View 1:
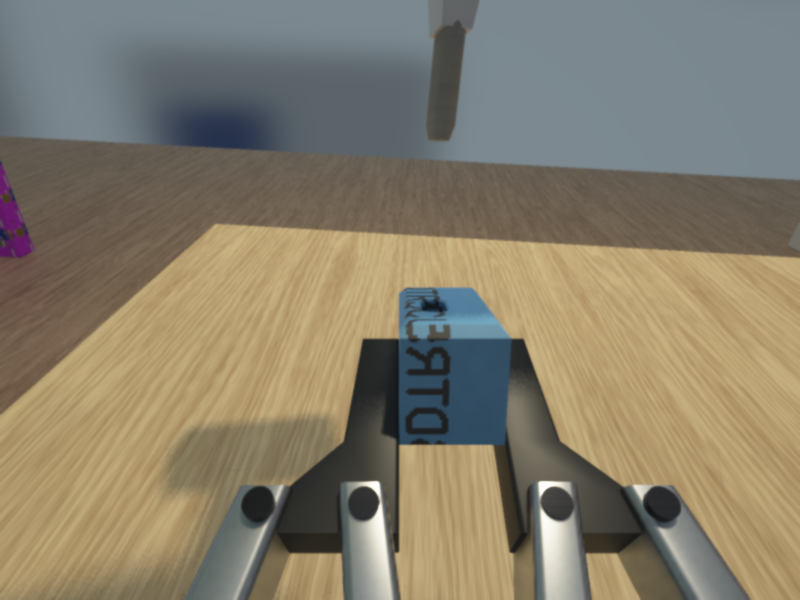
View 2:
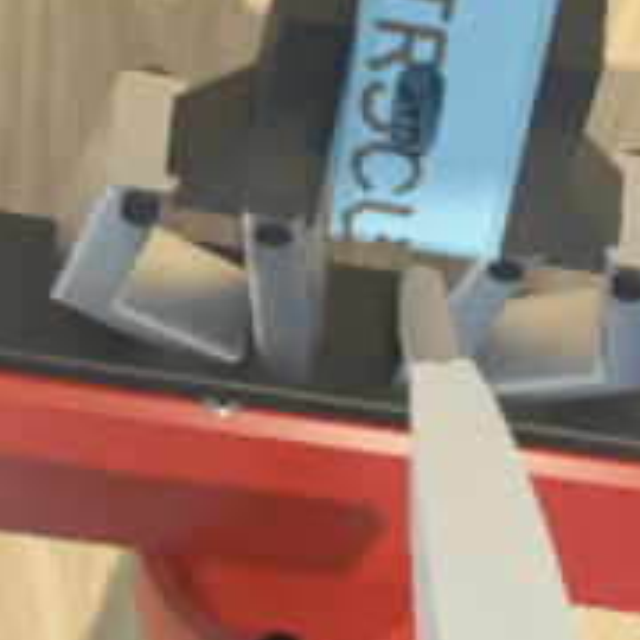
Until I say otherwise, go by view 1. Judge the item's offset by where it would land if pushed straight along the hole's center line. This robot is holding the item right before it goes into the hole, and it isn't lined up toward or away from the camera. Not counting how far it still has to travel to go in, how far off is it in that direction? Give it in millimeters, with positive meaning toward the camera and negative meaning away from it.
+4 mm
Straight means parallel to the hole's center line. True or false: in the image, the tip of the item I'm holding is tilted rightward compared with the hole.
False
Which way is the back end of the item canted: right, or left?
It's canted right.
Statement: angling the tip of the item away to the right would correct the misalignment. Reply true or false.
true
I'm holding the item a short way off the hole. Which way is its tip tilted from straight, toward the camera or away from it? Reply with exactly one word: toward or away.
away
